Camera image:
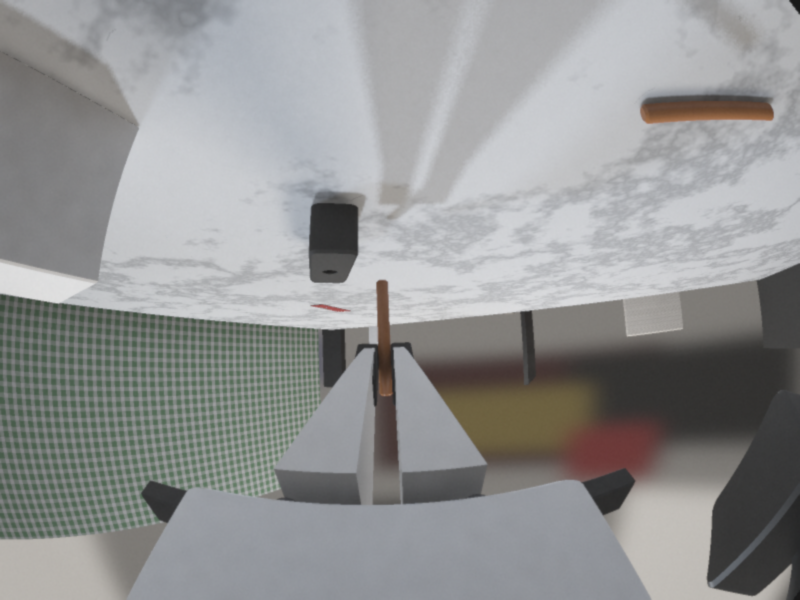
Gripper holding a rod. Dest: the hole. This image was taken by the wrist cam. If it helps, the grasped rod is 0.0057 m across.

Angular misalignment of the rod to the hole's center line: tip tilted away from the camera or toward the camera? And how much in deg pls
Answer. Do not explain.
0 degrees
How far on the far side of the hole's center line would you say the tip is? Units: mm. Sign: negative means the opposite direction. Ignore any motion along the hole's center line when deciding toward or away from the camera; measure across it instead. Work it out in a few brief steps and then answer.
Tip at (382, 280), hole at (329, 272)
Gap along the axis ≈ 5.1 mm
Pushed straight in, it lands at (381, 269)
Its miss has a component of 1.8 px toward the camera
Scale that way ≈ 0.55 px/mm
Offset = 1.8 / 0.55 = 3.3 mm
Answer: -3.3
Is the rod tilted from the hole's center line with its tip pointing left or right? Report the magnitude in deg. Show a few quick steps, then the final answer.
Tip at (382, 280)
50 mm back along its center line: (385, 389)
If it were straight, that would be at (385, 389)
The difference has a component of 0.0 px right
At about 2.22 px/mm, that's 0.0 / 2.22 = 0.0 mm
Its back end leans asin(0.0 / 50) = 0° that way
Answer: 0 degrees
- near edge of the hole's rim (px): (329, 270)
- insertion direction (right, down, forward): [-0.04, -0.99, 0.15]
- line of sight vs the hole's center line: 75 degrees
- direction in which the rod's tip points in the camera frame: [-0.04, -0.99, 0.15]
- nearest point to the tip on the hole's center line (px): (329, 282)
